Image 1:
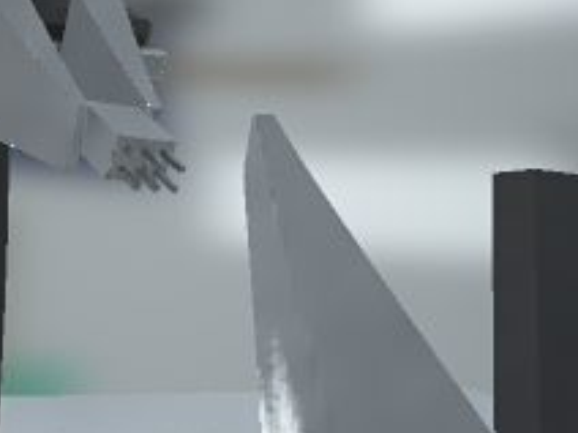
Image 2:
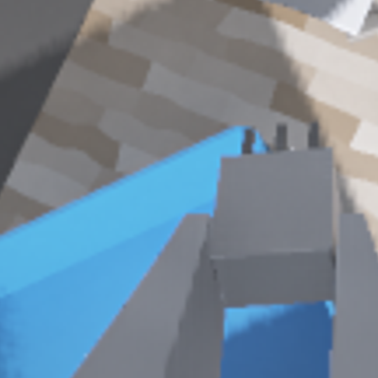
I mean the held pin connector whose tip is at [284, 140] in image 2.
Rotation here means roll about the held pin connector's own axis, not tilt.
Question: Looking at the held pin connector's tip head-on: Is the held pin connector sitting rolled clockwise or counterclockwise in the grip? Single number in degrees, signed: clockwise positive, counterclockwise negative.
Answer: 4.9
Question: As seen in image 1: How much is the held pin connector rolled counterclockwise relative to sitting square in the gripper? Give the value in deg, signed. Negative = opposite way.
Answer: -4.9
